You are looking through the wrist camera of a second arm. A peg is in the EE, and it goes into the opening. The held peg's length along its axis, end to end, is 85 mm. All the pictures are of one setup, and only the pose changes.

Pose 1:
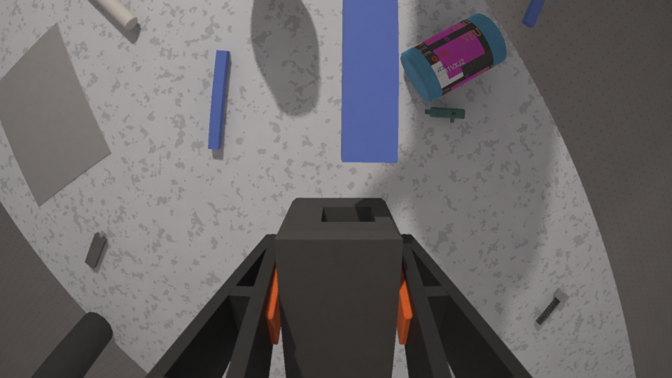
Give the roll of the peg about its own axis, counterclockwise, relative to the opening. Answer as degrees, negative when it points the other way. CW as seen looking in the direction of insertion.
1

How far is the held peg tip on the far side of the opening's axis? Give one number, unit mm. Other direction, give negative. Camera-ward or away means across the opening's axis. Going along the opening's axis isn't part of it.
-3.9

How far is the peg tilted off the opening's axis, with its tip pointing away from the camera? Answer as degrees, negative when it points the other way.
-5

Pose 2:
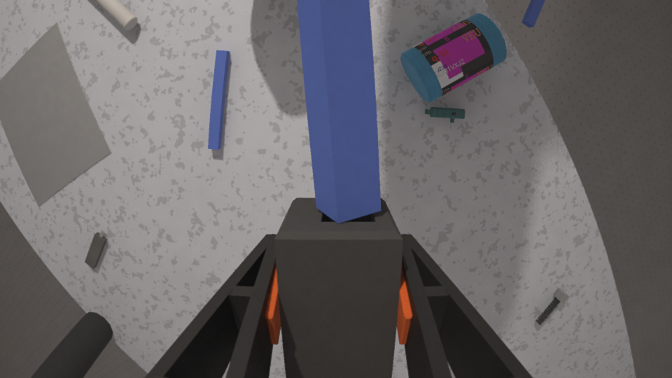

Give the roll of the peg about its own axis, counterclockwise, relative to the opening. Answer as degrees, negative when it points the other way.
28

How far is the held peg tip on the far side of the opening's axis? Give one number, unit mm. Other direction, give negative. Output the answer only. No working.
-0.2

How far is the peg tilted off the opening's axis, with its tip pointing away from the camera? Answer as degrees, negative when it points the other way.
7

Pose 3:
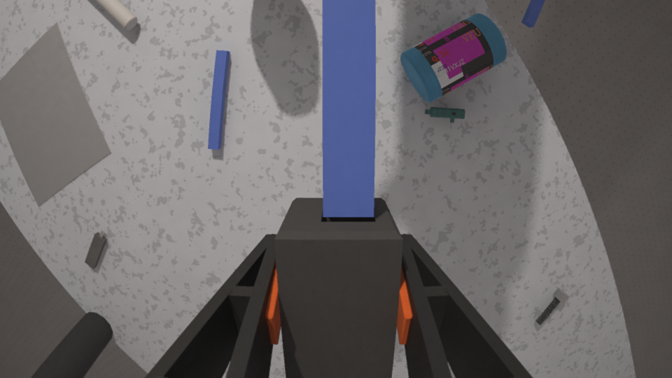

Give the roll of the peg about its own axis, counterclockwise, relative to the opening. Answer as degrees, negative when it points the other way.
0

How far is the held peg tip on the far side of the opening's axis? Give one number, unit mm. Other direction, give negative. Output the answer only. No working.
0.0

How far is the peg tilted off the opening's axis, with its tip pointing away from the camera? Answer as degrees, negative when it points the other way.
0

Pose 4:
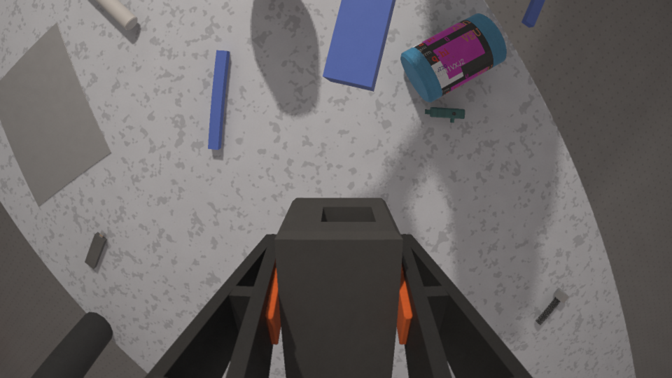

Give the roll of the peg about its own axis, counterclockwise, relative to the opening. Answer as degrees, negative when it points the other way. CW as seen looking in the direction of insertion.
-9

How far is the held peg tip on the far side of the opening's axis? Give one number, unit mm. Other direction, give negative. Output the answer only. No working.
3.7

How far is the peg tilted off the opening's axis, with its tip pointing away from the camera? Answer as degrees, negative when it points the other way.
-1

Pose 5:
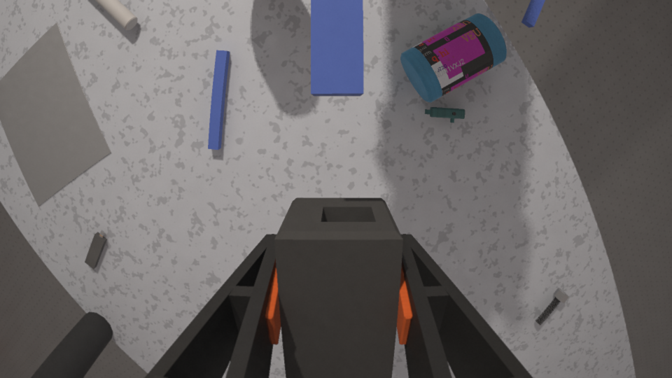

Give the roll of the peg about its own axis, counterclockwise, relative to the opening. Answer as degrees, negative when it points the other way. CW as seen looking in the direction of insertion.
0

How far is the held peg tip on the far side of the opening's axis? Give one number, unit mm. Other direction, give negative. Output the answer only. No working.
0.9

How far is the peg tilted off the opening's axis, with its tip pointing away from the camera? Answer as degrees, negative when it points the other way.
-1

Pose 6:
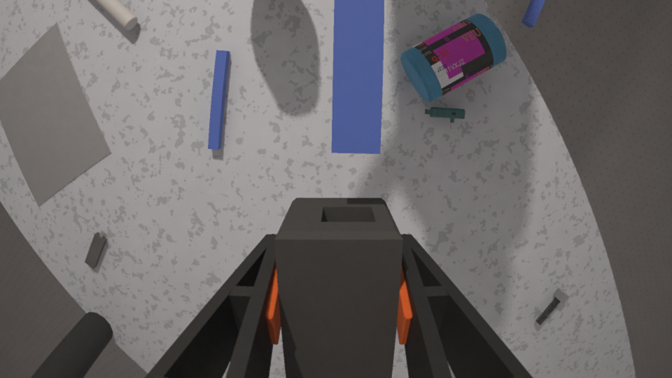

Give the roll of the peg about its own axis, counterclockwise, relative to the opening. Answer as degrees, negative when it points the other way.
0

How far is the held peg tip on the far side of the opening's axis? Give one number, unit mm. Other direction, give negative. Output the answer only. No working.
4.9

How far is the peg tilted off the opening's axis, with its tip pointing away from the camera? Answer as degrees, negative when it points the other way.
2

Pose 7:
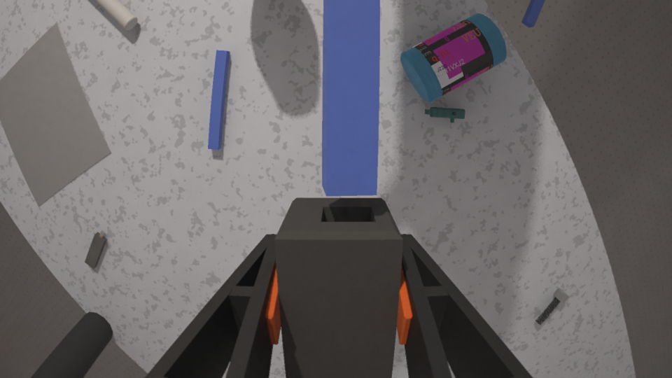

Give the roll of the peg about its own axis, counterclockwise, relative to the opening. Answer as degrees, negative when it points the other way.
7

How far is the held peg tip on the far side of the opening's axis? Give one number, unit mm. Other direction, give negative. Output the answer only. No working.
0.0

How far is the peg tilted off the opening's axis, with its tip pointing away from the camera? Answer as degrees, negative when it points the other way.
0

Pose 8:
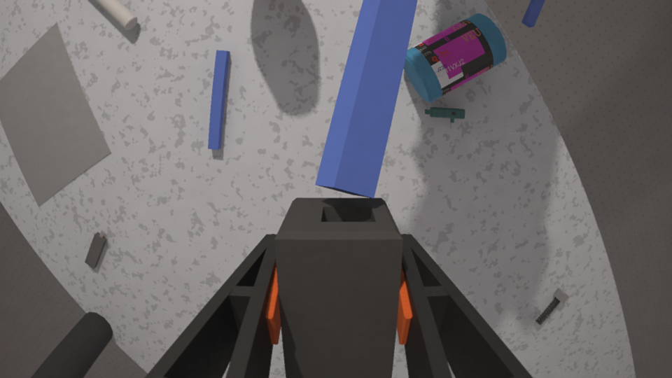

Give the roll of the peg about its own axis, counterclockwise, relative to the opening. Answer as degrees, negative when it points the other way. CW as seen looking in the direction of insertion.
25

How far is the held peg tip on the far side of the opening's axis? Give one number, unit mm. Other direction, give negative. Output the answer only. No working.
4.9

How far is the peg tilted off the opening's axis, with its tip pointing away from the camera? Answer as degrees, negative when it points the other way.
-16
